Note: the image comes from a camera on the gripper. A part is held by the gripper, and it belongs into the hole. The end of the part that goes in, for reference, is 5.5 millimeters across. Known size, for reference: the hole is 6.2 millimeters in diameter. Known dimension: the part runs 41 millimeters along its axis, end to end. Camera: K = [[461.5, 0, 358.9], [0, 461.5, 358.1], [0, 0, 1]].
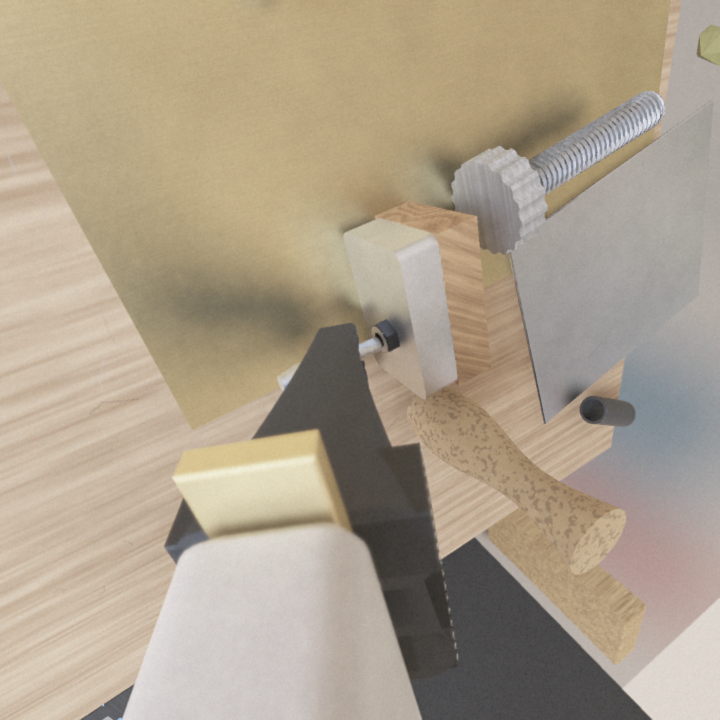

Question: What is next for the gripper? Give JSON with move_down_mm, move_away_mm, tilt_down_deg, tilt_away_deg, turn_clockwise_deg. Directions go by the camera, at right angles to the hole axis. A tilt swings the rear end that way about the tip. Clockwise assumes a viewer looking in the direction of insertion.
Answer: {"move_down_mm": -1.2, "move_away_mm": -0.8, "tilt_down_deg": 4, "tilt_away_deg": 5, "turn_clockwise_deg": 0}
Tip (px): (379, 343)
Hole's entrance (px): (379, 339)
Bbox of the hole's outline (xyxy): [375, 332, 384, 346]
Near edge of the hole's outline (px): (382, 338)
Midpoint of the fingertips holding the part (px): (343, 352)
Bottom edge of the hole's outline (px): (383, 346)
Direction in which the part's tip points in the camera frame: [0.85, -0.36, 0.37]
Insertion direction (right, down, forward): [0.85, -0.44, 0.30]

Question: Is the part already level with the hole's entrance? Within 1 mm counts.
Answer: Yes
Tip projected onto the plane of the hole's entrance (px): (380, 342)
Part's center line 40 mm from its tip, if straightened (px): (286, 391)
